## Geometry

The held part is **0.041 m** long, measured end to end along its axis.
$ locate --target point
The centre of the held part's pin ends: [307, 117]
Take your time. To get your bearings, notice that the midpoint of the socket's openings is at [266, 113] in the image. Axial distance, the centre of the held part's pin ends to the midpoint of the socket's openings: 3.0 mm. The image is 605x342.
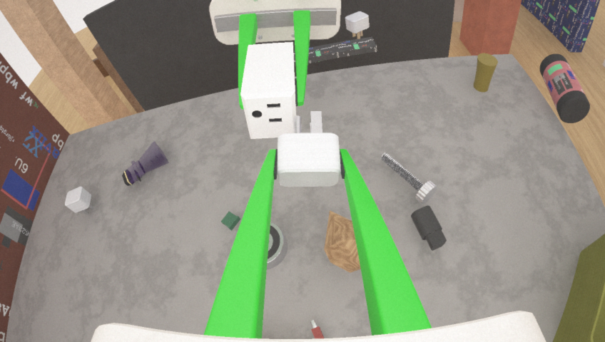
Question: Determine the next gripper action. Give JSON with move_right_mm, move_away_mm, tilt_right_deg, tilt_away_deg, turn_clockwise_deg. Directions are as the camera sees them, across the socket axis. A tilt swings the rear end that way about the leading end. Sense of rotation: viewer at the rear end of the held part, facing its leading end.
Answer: {"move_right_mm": -25.1, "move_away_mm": -0.7, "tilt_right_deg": 1, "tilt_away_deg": -12, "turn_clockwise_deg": -1}
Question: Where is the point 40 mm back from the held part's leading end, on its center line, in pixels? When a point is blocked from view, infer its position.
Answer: [308, 177]
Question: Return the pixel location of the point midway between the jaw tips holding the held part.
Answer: [308, 151]
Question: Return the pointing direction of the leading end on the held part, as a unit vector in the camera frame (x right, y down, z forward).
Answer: [-0.02, -0.92, 0.39]
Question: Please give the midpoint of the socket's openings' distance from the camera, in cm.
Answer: 19.4 cm
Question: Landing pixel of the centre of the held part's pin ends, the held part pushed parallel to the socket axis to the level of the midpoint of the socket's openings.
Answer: [306, 113]
